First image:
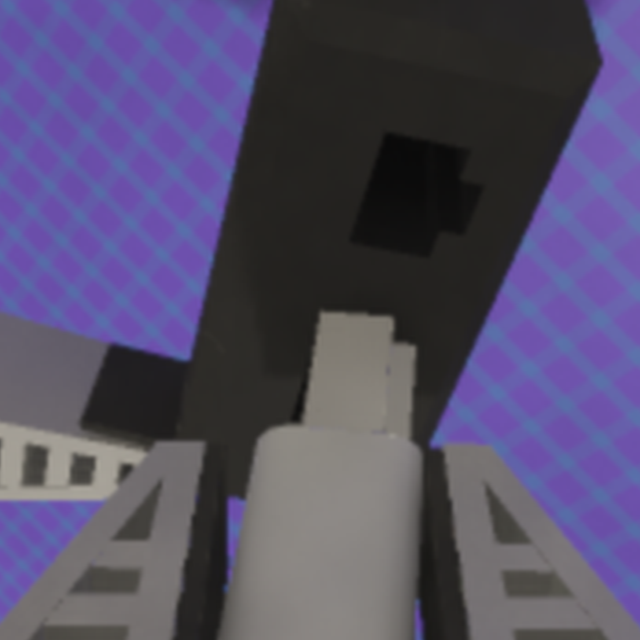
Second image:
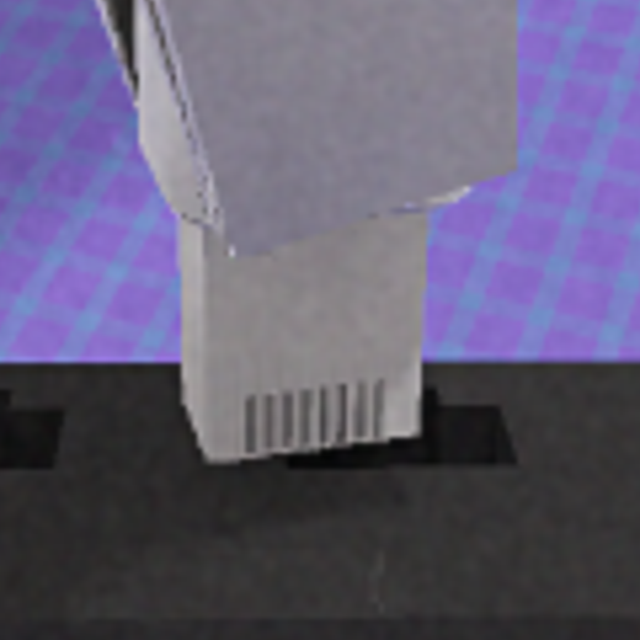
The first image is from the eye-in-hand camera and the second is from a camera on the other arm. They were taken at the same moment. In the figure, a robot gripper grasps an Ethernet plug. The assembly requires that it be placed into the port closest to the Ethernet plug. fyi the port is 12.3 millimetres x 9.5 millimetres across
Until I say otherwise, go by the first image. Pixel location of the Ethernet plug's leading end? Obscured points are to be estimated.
(355, 357)

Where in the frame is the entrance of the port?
(339, 388)

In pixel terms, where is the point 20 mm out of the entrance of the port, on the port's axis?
(333, 567)

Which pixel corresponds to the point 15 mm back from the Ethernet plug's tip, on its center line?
(339, 485)

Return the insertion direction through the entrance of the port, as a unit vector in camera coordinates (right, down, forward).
[0.02, -0.63, 0.77]

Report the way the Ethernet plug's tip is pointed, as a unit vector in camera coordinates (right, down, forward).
[0.09, -0.61, 0.78]

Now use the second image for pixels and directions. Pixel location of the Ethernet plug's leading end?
(298, 420)

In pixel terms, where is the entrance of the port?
(396, 435)

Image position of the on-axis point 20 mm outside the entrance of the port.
(409, 83)

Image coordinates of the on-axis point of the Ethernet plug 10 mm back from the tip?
(300, 257)

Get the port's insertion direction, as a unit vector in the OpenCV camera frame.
[0.00, 0.93, 0.38]

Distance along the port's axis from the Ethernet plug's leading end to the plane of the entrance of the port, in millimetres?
0.8 mm

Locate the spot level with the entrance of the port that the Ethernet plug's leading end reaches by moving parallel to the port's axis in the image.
(298, 433)

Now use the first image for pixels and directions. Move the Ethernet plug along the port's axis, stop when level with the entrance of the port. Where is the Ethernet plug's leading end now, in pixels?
(355, 351)

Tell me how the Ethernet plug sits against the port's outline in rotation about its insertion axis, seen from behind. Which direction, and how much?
Counterclockwise, 13 degrees

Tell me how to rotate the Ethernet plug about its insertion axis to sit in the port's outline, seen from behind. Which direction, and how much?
Clockwise, 13 degrees

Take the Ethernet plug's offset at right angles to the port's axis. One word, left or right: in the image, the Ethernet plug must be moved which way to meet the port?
left

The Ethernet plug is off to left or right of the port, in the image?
Right

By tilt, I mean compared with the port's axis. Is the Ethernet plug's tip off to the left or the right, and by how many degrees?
The right, 4°

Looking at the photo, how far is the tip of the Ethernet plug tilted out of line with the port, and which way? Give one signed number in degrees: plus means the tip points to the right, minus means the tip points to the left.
4°

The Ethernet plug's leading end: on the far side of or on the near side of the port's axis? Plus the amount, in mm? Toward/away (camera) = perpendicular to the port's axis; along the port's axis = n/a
5.2 mm to the near side

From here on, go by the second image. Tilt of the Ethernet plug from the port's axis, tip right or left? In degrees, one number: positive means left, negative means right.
0
